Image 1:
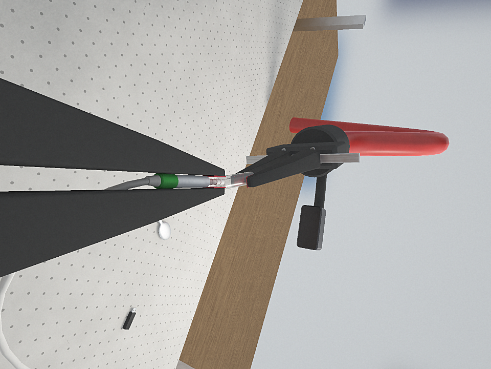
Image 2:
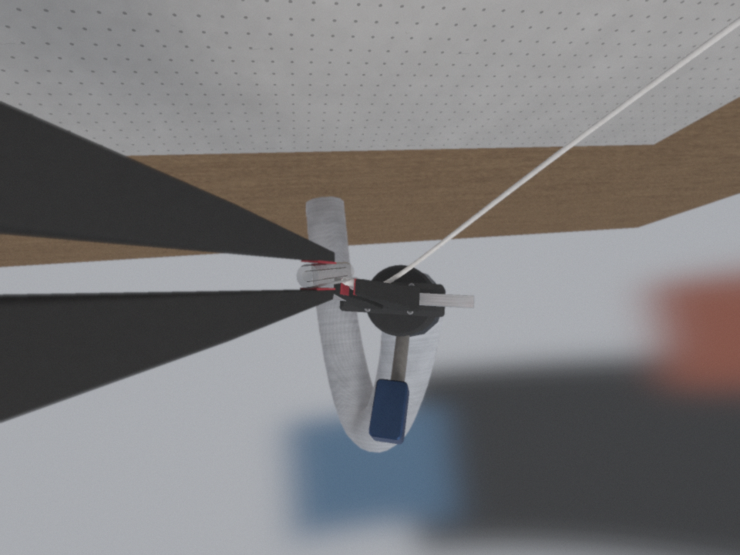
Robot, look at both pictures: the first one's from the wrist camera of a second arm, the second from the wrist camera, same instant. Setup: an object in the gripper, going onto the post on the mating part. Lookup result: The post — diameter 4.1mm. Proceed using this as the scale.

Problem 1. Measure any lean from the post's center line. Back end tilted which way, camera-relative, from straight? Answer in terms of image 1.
Toward the camera.
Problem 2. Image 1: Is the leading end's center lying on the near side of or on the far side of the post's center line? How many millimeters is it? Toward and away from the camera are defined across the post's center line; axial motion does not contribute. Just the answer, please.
3.8 mm to the far side
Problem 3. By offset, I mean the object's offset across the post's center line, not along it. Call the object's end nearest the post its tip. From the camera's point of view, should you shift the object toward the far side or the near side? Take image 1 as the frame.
The near side
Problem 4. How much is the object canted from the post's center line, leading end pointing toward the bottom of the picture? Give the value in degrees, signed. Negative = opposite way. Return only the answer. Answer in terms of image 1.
+7
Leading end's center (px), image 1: (219, 183)
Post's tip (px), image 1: (222, 182)
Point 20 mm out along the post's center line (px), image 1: (236, 182)
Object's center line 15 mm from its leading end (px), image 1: (233, 180)
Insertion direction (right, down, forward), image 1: [-0.43, 0.00, -0.90]
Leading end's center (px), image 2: (345, 271)
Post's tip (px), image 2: (344, 280)
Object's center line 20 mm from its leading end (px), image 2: (326, 274)
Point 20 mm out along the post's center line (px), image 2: (332, 276)
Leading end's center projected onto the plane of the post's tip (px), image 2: (346, 272)
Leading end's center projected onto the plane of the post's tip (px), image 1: (217, 183)
